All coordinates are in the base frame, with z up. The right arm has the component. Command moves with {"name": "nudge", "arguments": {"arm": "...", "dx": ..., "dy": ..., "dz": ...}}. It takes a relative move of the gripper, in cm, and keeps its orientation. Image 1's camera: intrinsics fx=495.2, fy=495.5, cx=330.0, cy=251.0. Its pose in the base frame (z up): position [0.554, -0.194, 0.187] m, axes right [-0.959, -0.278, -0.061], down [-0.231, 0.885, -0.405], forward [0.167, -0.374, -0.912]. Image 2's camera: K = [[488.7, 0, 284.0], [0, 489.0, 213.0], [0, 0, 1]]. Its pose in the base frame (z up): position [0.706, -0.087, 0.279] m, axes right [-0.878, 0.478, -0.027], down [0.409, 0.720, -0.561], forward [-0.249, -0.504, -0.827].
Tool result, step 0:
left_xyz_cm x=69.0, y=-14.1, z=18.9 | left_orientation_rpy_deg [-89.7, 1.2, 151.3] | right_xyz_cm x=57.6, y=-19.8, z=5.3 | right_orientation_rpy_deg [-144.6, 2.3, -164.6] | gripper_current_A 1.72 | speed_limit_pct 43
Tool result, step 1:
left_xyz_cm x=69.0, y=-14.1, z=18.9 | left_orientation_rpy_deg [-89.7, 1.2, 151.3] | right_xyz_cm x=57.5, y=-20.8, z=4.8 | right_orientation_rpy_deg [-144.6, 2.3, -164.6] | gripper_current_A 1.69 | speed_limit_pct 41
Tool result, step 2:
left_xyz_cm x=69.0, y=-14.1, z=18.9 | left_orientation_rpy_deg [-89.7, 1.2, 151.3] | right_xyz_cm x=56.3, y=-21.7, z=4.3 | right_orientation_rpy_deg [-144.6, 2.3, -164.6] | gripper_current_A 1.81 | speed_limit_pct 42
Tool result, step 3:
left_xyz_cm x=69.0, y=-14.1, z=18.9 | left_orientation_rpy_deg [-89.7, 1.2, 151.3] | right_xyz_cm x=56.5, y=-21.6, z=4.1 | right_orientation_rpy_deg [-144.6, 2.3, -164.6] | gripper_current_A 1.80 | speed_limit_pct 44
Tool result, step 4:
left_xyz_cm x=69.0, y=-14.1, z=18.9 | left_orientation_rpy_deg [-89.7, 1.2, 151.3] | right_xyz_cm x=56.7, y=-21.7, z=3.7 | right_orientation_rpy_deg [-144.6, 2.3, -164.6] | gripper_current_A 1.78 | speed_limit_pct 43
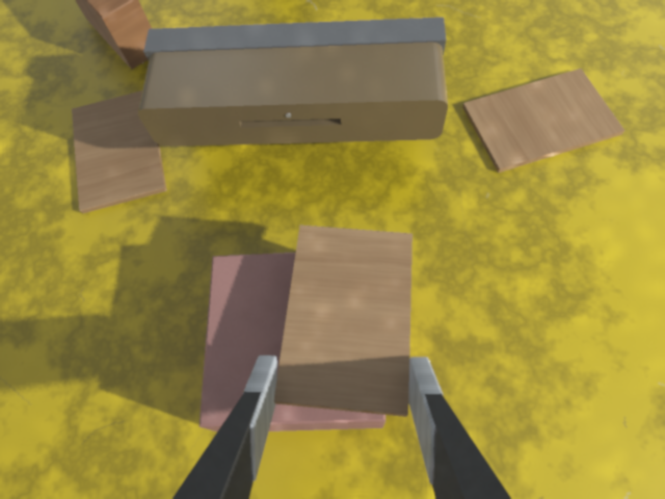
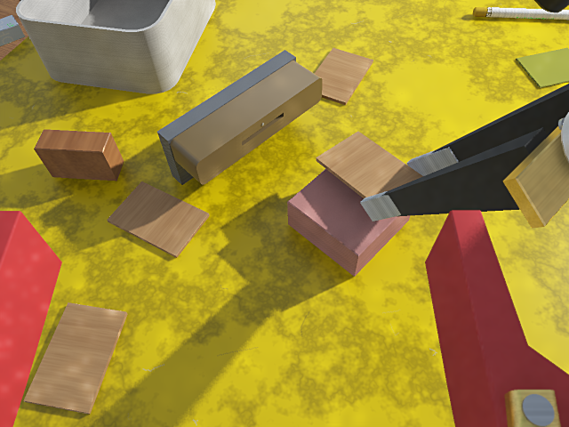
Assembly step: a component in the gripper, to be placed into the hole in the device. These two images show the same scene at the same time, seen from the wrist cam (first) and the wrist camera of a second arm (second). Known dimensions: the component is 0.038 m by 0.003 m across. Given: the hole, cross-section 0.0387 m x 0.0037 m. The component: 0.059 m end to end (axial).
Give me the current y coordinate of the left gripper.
-14.1 cm
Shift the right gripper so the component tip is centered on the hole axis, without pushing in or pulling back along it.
{"name": "nudge", "arguments": {"arm": "right", "dx": 2.4, "dy": 0.7, "dz": 0.0}}
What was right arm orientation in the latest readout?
[-144.6, 2.3, -164.6]
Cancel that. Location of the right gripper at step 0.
x=57.6, y=-19.8, z=5.3
